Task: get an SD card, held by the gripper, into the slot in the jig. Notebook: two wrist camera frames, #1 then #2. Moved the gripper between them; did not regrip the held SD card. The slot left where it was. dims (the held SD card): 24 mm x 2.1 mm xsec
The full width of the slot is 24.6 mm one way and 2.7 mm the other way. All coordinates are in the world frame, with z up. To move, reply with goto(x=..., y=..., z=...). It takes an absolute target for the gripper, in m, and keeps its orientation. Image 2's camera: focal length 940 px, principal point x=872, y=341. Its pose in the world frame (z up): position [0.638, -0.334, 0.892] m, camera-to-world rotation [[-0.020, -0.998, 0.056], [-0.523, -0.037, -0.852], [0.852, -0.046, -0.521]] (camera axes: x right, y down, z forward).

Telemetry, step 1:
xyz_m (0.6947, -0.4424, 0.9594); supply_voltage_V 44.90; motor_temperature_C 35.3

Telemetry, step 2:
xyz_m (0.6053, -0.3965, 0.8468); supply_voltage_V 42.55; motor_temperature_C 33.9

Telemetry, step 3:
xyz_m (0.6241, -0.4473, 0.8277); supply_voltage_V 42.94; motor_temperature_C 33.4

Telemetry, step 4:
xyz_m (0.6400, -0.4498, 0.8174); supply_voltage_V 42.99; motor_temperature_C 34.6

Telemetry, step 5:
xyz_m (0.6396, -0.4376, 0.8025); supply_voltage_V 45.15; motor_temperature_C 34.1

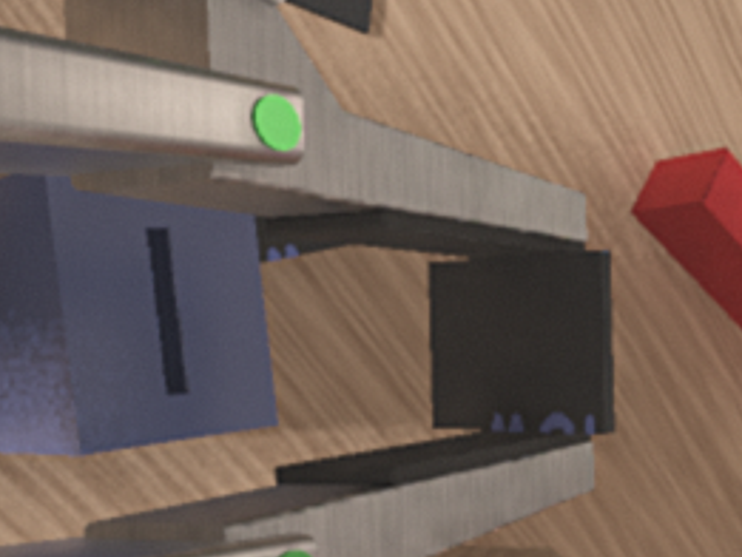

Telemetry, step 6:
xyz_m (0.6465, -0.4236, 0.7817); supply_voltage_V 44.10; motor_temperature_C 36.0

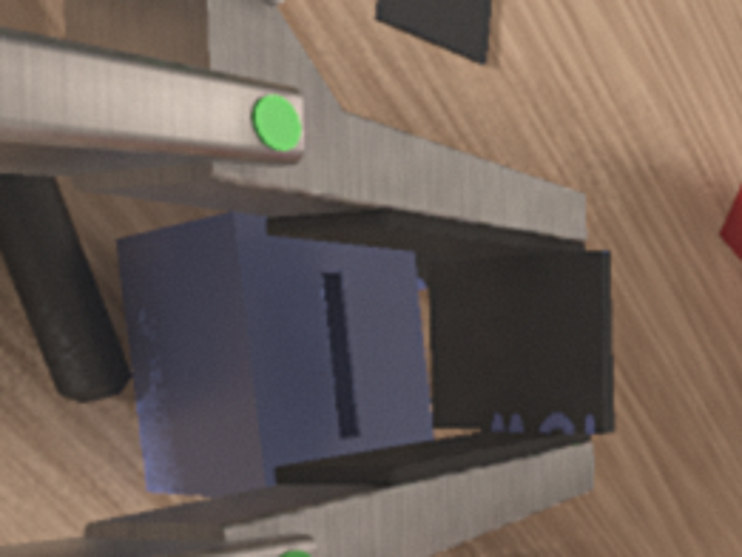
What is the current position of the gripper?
(0.6465, -0.4236, 0.7817)
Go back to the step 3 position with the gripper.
goto(x=0.6241, y=-0.4473, z=0.8277)
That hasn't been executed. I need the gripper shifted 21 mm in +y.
goto(x=0.6465, y=-0.4026, z=0.7817)
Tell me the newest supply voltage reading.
44.10 V
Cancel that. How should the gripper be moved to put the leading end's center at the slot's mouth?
goto(x=0.6456, y=-0.4181, z=0.7672)
